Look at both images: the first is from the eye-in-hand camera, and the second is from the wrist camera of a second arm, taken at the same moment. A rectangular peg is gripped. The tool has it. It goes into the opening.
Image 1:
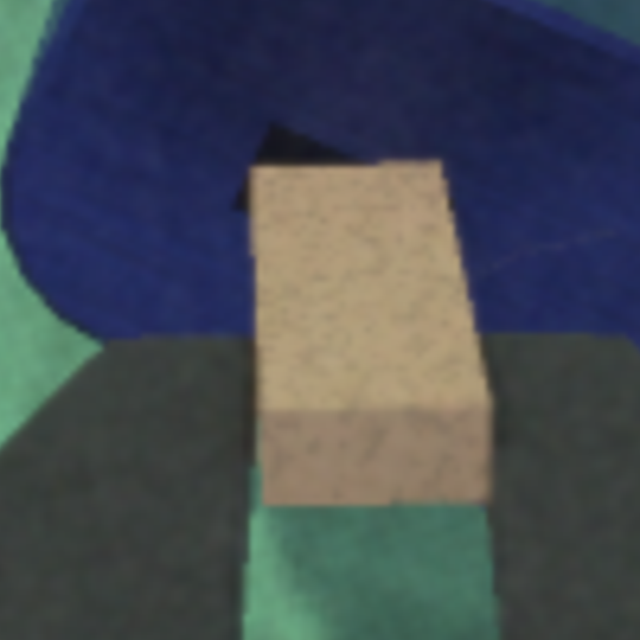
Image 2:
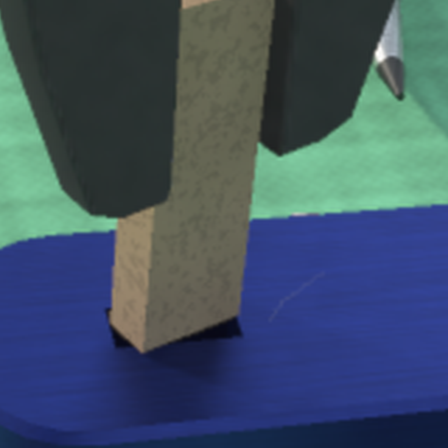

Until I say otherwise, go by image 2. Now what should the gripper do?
Twist the rectangular peg 25° clockwise, as seen from its back end. Then guide it straight in.
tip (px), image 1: [346, 205]
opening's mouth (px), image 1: [343, 204]
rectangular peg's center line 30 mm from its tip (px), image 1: [370, 410]
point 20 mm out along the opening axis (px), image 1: [344, 331]
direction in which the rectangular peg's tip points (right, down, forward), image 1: [0.01, -0.24, 0.97]
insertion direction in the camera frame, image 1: [0.05, -0.24, 0.97]
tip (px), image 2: [175, 318]
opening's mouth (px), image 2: [173, 322]
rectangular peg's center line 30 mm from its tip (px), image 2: [199, 41]
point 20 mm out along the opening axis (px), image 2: [182, 146]
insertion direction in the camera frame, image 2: [-0.09, 0.75, 0.65]
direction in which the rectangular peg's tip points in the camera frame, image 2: [-0.12, 0.77, 0.63]
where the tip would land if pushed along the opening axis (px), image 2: [175, 321]
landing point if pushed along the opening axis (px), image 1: [346, 203]

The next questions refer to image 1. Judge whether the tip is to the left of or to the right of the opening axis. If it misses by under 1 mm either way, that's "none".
none
